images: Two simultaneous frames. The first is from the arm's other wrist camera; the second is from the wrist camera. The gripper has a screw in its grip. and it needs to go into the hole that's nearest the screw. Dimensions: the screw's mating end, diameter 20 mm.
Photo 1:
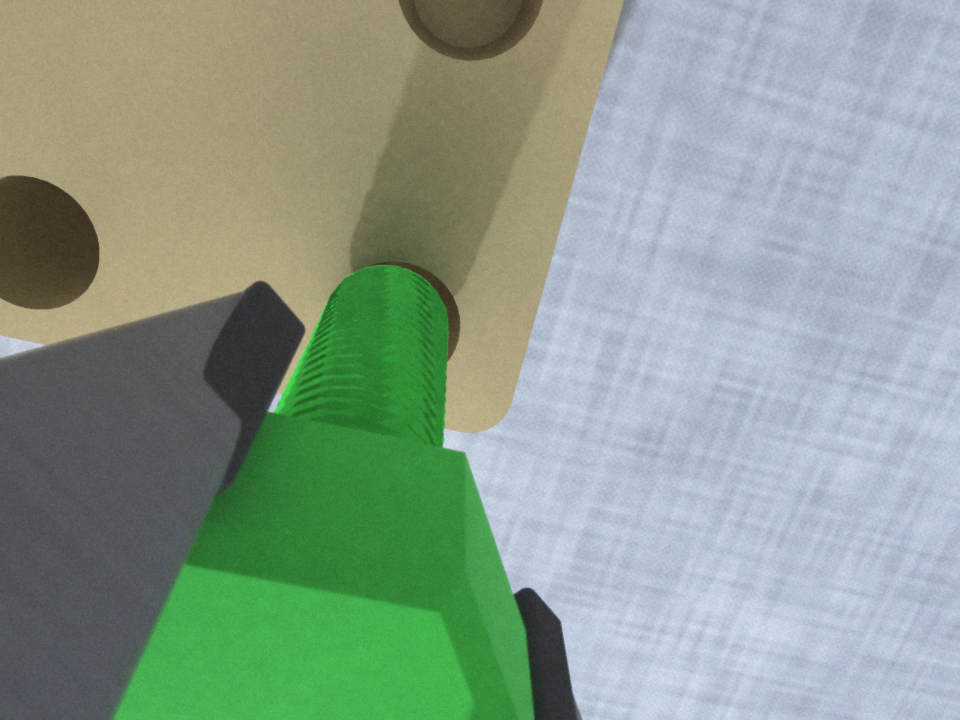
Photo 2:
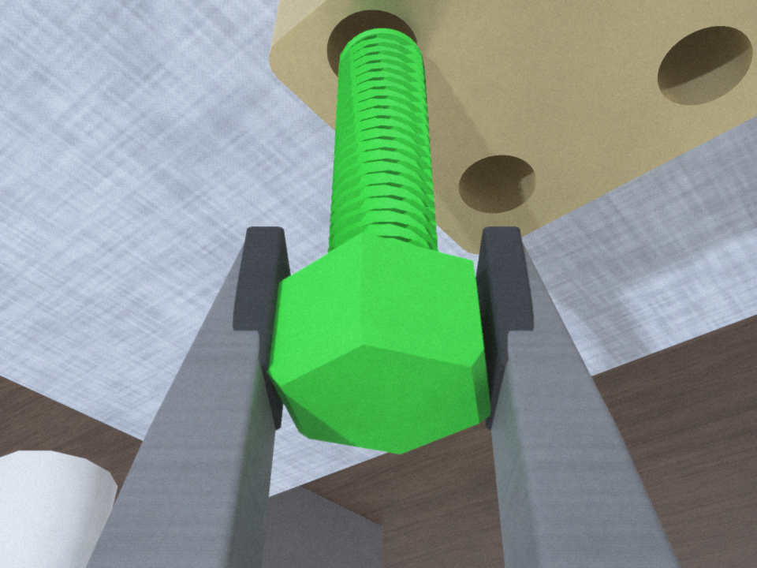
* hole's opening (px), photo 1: (394, 325)
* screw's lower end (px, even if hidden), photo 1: (386, 322)
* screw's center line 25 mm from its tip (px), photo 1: (371, 383)
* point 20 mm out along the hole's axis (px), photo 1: (385, 370)
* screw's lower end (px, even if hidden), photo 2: (381, 65)
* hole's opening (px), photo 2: (372, 52)
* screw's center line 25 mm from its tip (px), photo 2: (382, 133)
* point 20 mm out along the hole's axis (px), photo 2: (371, 104)
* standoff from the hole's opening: 5 mm
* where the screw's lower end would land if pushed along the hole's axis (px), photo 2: (381, 54)
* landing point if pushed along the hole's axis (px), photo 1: (388, 313)
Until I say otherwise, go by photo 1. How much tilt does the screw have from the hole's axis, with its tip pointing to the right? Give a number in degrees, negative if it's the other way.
0
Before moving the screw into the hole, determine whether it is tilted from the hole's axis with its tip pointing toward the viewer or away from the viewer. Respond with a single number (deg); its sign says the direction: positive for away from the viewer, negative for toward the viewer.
0
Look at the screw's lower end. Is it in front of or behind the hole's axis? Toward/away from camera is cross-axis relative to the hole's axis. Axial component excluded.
in front
